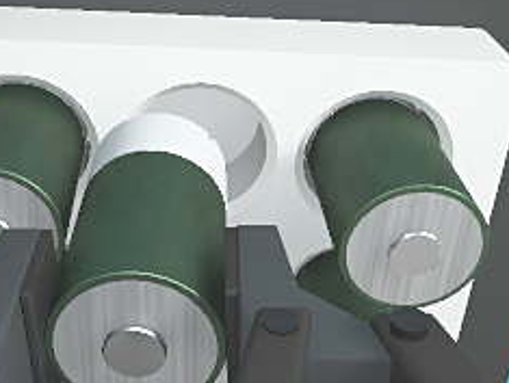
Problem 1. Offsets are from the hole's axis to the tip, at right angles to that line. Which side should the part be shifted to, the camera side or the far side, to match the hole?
The far side, 0.8 mm.
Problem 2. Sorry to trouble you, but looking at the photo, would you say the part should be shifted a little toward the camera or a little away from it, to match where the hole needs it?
away
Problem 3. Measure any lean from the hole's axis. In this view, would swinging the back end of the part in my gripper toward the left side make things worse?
Yes
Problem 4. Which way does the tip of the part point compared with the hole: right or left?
Right
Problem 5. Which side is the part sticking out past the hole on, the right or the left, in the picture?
left
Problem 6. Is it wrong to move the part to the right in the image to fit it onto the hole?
No
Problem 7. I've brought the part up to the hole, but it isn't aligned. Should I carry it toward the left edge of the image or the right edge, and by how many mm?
The right edge, 7.7 mm
